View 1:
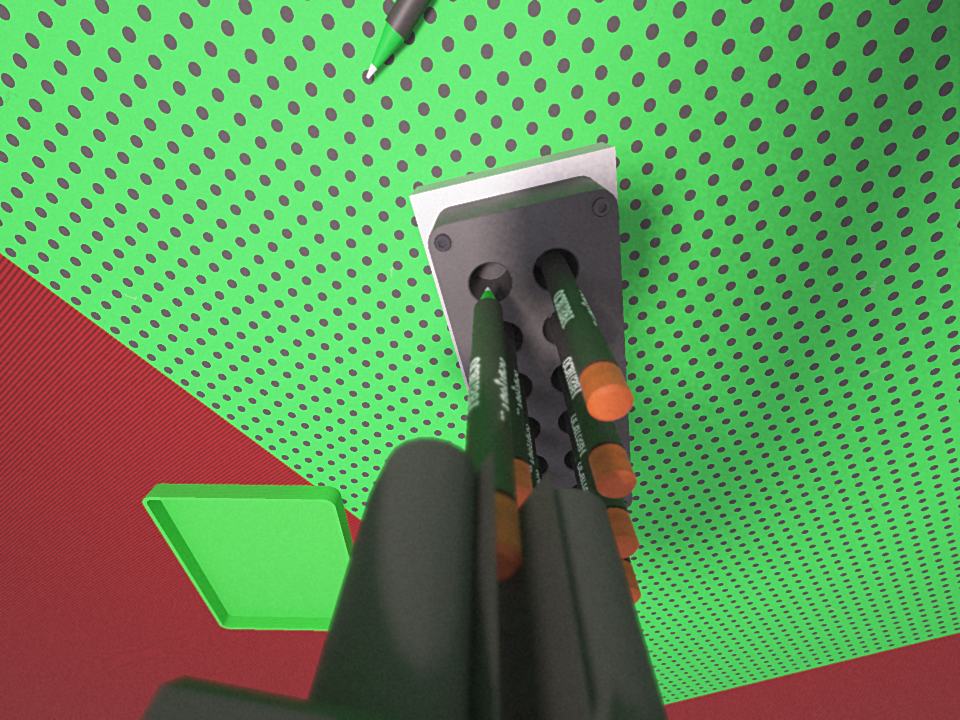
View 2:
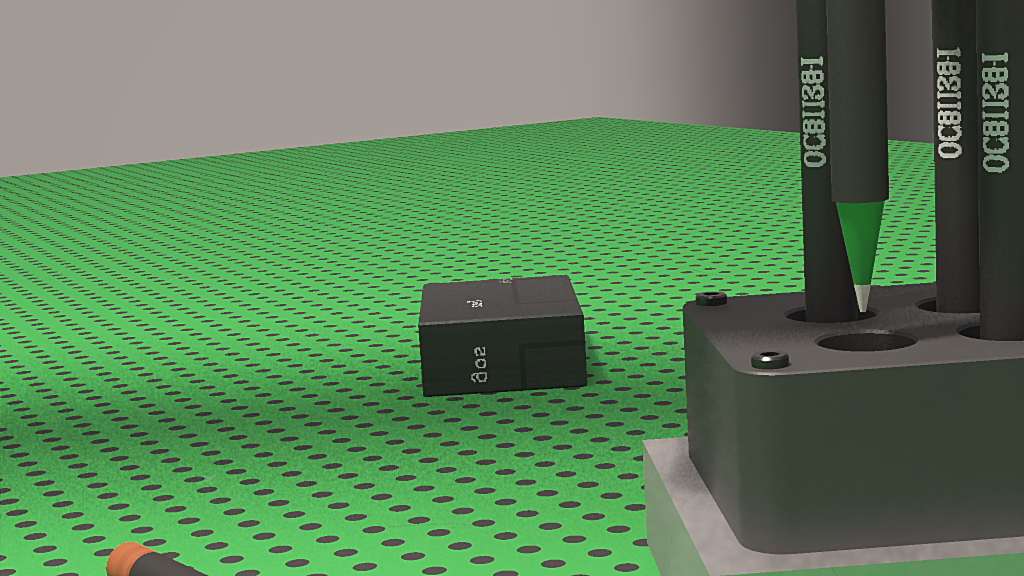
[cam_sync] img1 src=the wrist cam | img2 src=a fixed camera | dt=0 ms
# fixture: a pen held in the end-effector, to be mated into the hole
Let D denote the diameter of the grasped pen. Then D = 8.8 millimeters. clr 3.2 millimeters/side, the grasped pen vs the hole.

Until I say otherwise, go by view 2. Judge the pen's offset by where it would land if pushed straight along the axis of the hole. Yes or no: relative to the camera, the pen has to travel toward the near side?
No
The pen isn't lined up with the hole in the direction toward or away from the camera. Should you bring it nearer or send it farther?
Farther
